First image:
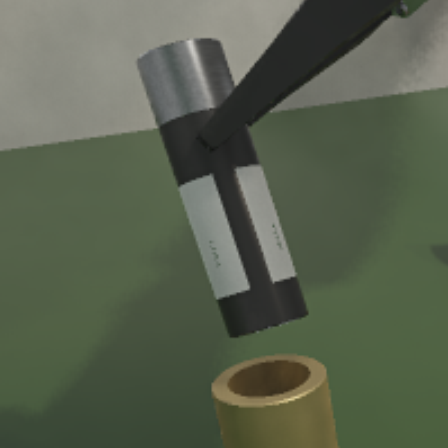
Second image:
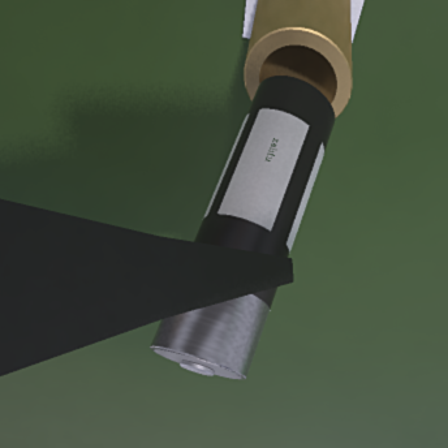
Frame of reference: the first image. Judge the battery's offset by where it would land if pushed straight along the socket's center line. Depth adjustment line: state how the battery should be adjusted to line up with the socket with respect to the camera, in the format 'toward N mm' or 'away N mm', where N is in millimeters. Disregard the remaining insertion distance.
away 1.5 mm
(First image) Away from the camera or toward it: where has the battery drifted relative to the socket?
Toward it
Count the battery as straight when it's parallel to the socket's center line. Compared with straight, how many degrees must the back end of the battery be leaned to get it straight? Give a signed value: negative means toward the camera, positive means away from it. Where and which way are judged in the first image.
-20°
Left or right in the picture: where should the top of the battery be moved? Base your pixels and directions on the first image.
Right
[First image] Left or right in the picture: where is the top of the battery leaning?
Left
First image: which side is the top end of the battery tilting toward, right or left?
left
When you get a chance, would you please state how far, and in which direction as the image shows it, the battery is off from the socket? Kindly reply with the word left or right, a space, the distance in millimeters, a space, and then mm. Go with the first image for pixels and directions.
right 2.6 mm
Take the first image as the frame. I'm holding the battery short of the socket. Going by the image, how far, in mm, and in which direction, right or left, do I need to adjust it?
2.6 mm, left
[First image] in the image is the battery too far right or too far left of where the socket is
too far right
